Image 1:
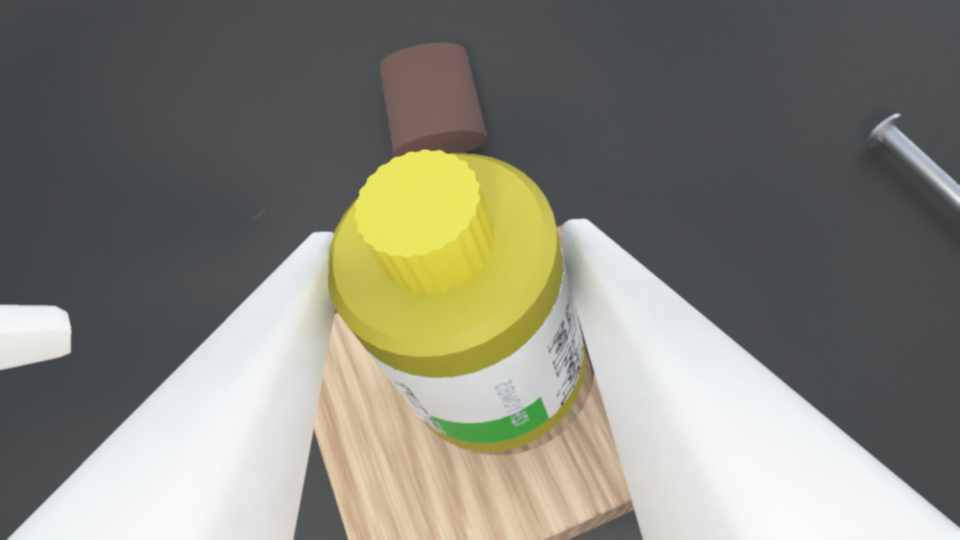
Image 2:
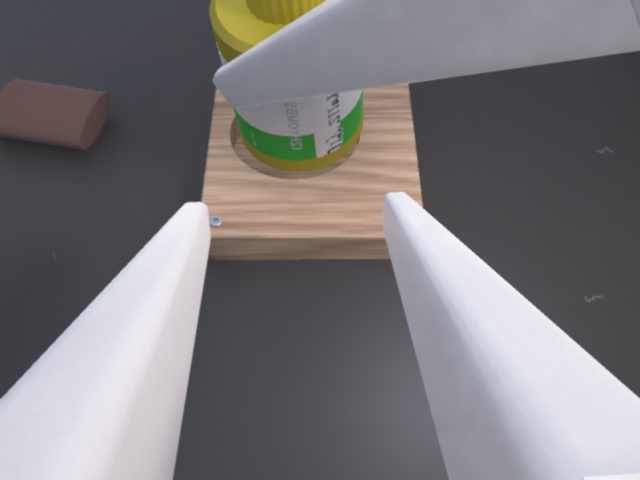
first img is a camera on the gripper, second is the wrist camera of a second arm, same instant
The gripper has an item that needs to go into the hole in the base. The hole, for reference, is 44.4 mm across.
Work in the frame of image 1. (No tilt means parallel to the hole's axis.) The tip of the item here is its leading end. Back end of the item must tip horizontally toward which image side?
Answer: Right
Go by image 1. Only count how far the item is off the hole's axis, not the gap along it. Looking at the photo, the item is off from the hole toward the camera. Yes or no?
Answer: Yes
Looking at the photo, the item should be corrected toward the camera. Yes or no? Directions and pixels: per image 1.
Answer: No
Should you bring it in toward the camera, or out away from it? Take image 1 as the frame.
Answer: Out away from it
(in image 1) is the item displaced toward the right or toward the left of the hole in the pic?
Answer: toward the left
